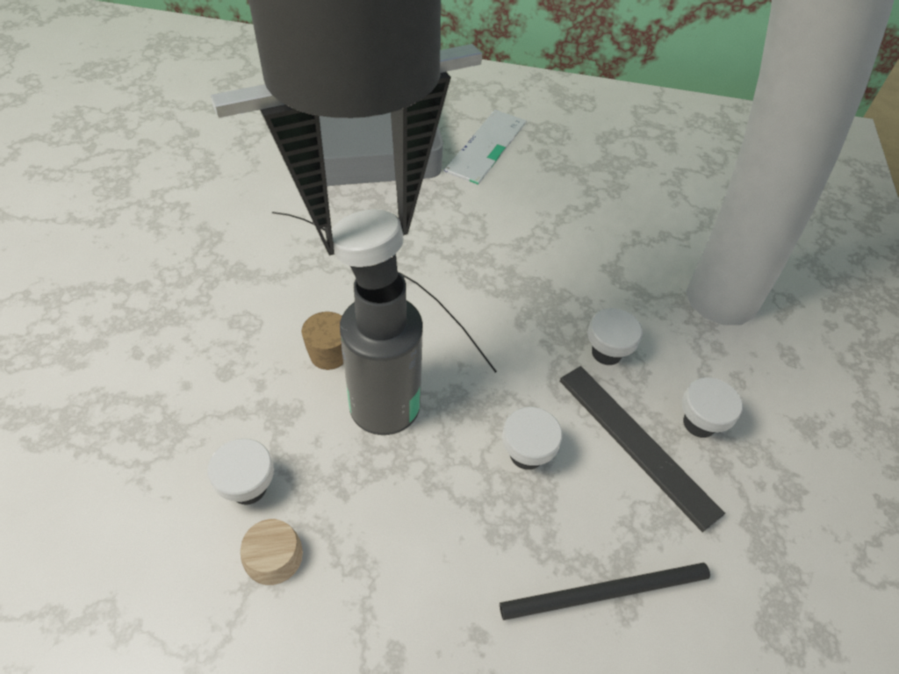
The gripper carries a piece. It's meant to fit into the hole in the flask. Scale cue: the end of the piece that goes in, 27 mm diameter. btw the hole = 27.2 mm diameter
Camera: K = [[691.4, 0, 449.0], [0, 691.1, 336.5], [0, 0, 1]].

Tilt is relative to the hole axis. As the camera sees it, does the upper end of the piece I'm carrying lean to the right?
No
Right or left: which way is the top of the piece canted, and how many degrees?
Left, 11 degrees
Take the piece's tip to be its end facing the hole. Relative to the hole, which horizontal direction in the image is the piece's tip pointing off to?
Right
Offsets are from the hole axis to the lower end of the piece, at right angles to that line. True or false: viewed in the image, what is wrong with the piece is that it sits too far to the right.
False
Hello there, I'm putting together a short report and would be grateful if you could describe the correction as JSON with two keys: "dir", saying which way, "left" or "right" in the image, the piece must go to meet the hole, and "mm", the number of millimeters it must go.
{"dir": "right", "mm": 1}
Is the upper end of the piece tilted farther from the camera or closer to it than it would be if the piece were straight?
farther
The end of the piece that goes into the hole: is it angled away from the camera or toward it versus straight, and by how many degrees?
Toward the camera, 11°
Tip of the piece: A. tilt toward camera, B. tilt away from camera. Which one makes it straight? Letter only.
B
